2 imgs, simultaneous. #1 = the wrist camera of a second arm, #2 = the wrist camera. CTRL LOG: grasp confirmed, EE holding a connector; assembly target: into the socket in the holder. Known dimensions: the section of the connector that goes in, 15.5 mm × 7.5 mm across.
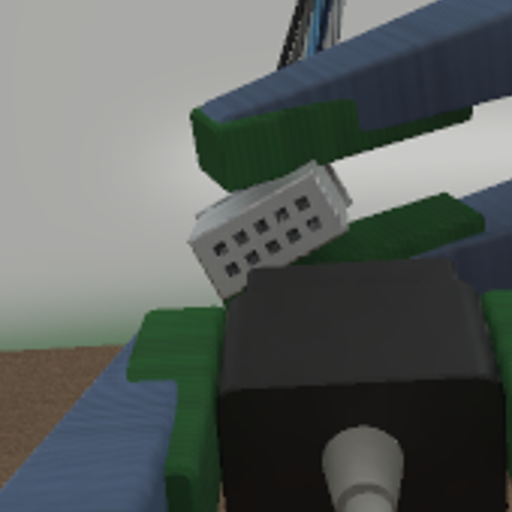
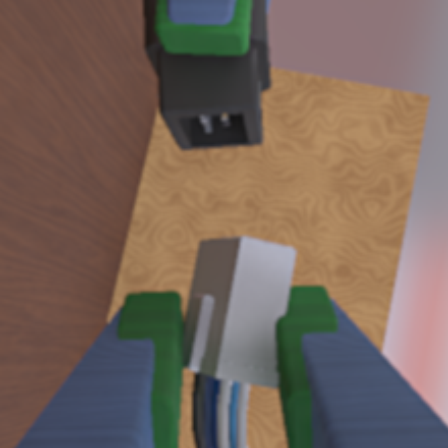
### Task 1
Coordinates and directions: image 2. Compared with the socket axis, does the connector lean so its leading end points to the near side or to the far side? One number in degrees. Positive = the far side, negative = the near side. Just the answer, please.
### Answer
-1
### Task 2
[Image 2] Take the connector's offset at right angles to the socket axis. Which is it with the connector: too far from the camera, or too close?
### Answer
Too far from the camera, 8 mm.
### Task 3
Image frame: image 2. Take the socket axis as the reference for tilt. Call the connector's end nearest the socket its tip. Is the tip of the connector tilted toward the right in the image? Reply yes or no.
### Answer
yes
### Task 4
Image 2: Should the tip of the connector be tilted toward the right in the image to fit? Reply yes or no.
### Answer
no
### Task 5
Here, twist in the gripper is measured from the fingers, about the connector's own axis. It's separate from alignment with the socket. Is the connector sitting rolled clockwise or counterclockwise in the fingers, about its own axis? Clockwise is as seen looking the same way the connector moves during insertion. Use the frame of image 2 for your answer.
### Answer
Clockwise
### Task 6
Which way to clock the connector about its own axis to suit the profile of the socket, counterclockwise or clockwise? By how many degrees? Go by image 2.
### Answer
26° counterclockwise
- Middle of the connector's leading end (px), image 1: (267, 236)
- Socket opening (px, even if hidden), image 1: (353, 315)
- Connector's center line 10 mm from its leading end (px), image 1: (271, 219)
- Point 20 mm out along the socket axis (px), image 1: (347, 228)
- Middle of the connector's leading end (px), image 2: (245, 243)
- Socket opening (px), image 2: (215, 131)
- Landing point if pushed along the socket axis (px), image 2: (240, 145)
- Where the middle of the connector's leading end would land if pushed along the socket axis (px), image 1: (263, 295)
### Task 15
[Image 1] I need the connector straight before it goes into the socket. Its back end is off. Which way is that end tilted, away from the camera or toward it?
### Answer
Away from the camera.
